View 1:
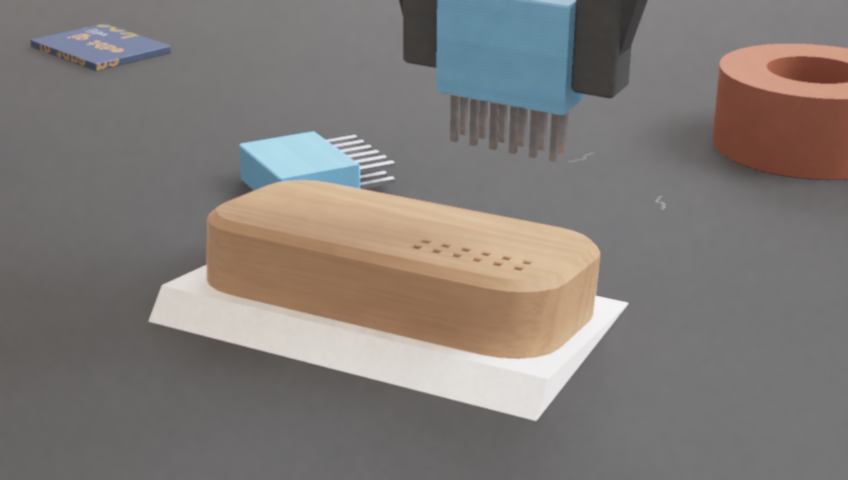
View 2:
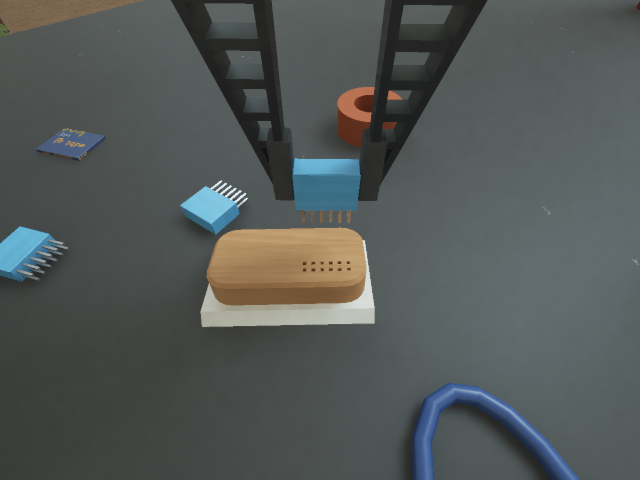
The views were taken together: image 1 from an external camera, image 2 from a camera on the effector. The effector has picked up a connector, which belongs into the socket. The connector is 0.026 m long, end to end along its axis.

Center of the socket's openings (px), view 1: (470, 254)
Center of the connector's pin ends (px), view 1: (507, 147)
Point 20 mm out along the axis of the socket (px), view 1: (479, 130)
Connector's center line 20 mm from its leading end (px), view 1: (511, 27)
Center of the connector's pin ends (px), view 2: (326, 218)
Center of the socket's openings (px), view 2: (326, 266)
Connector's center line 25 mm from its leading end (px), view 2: (326, 168)
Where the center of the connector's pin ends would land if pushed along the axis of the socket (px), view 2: (326, 245)
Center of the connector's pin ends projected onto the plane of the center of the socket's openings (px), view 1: (500, 236)
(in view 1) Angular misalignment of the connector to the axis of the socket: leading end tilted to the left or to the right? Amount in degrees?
Right, 2°
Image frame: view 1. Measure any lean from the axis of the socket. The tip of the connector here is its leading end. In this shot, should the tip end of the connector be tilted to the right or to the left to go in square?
It should be tilted to the left.
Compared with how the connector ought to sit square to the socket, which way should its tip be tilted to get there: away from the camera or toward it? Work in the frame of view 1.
Toward it
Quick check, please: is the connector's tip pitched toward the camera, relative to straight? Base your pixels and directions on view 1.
No
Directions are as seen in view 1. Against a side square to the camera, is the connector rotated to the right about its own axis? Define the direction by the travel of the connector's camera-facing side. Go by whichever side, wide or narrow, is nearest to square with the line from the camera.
No
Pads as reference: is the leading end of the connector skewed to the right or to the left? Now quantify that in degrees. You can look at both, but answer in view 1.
0°
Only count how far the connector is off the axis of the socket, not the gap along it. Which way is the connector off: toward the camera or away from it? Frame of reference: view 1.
Away from the camera, 10.5 mm.
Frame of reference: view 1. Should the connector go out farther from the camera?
No
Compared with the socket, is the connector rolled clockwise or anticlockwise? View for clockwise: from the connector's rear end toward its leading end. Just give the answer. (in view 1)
Clockwise
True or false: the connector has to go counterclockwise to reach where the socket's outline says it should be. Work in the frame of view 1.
True.
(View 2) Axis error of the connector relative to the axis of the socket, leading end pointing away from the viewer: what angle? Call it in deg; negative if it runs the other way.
9
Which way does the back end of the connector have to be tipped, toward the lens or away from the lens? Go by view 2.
Away from the lens
